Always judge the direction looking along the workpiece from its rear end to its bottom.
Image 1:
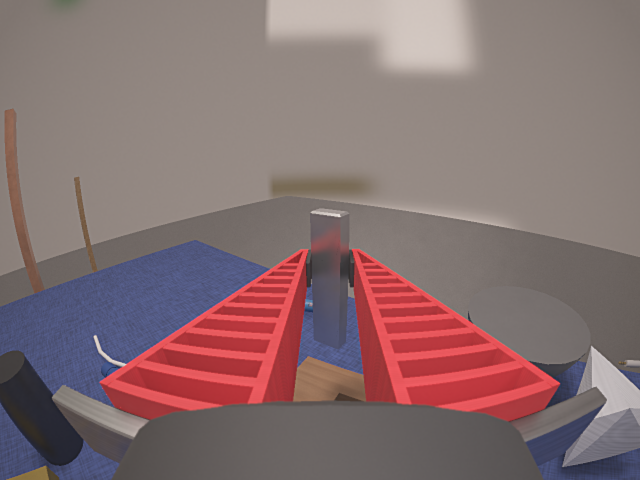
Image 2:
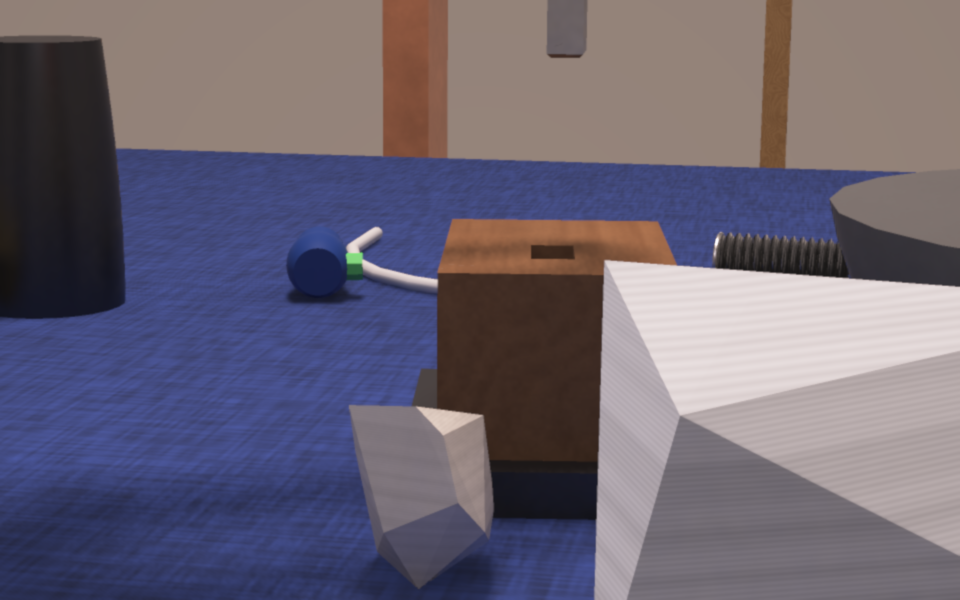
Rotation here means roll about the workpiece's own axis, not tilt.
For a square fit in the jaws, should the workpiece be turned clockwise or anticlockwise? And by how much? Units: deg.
anticlockwise, 31.7°
